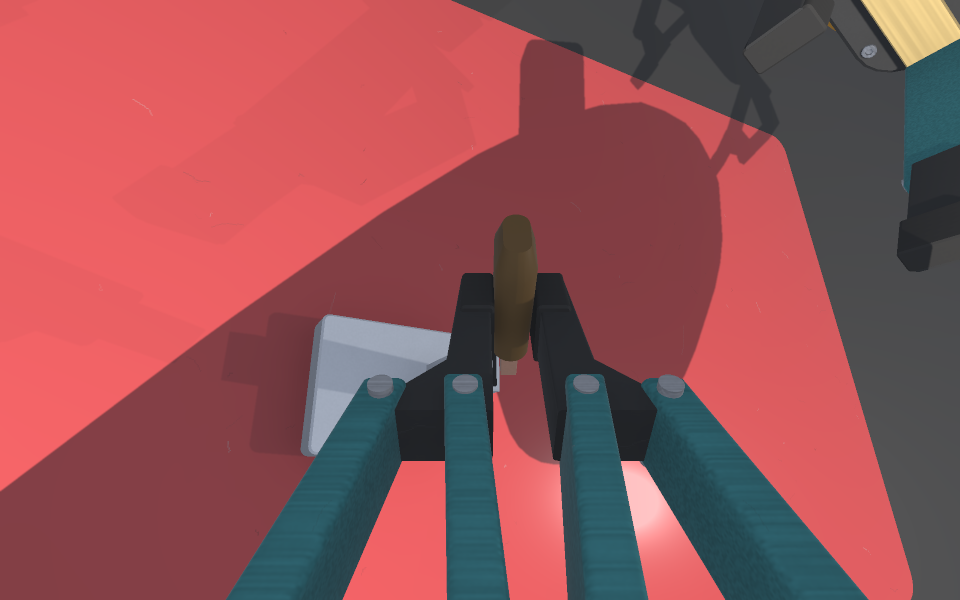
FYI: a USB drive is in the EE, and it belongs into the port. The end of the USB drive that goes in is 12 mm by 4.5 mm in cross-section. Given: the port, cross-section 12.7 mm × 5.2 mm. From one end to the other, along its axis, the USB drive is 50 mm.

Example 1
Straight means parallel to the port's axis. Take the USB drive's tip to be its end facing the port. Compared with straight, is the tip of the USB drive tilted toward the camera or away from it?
The tip is tilted 19° away from the camera.
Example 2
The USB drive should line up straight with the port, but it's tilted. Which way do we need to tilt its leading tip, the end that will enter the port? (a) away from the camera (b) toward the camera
b
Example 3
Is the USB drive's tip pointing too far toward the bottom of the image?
Yes
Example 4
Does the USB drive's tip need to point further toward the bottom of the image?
No
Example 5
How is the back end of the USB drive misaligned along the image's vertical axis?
Tilted up
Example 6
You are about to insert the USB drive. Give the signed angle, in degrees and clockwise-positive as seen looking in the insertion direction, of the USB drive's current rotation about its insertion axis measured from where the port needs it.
+5°
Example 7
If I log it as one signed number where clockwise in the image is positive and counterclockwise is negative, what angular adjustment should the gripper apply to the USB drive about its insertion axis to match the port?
-5°
